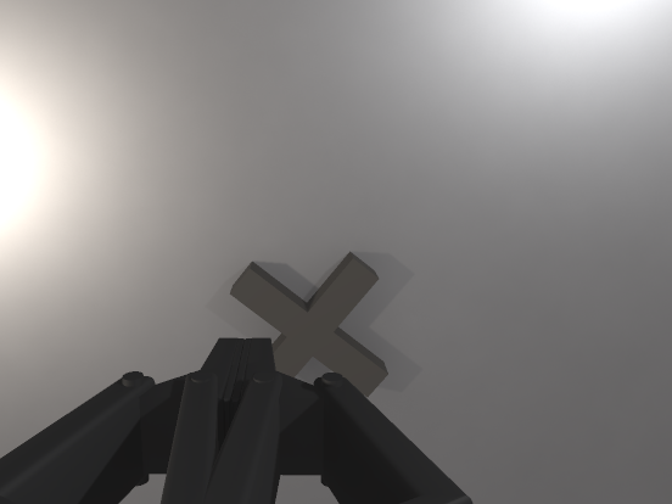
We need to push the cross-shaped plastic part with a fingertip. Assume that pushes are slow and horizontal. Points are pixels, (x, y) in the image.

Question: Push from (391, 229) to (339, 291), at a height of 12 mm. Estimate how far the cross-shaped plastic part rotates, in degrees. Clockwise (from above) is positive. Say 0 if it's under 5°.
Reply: 0
